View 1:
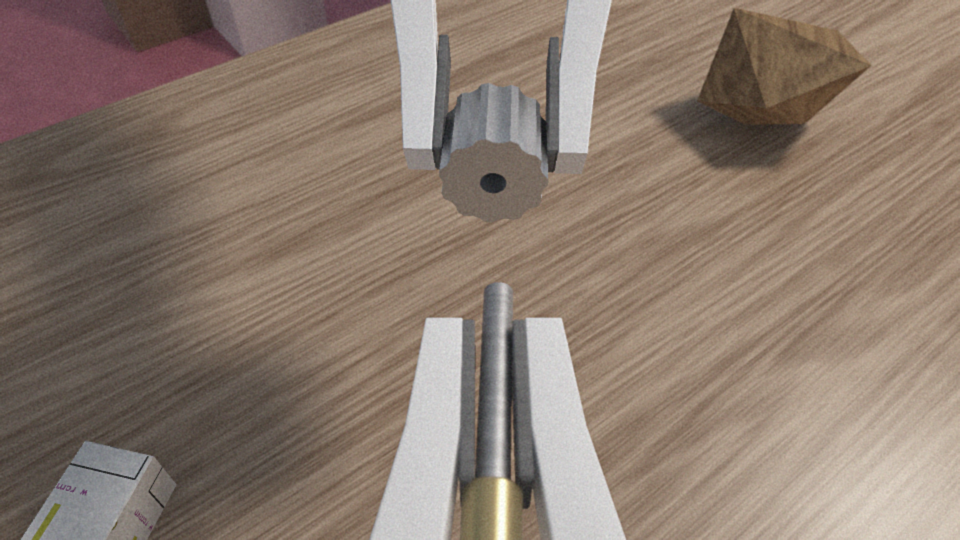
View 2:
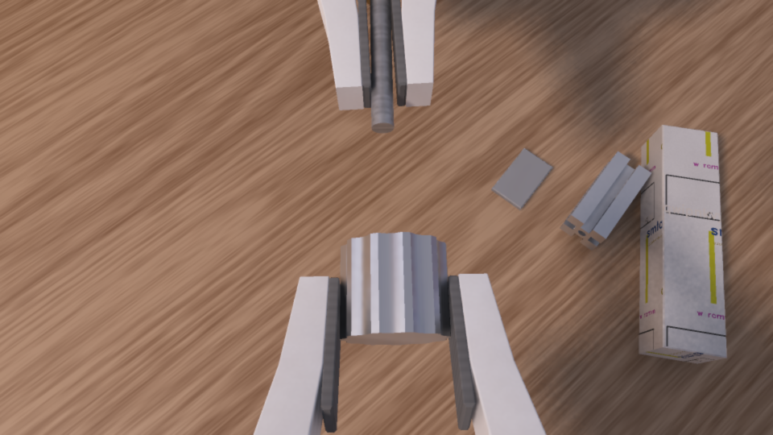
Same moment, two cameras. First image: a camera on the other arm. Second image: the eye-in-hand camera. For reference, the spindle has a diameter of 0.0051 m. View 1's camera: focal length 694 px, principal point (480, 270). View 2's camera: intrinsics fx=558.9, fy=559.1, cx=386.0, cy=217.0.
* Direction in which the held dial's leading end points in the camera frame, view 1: [-0.04, 0.74, -0.67]
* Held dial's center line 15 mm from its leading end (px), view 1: (495, 137)
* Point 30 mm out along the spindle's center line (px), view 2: (385, 257)
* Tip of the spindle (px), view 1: (498, 291)
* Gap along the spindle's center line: 28.1 mm
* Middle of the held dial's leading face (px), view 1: (493, 183)
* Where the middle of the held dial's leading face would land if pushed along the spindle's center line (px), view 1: (488, 290)
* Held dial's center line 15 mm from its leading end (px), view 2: (394, 319)
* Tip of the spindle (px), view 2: (382, 128)
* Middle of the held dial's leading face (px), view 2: (393, 247)
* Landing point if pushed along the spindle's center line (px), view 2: (390, 127)
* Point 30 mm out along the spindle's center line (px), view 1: (501, 178)
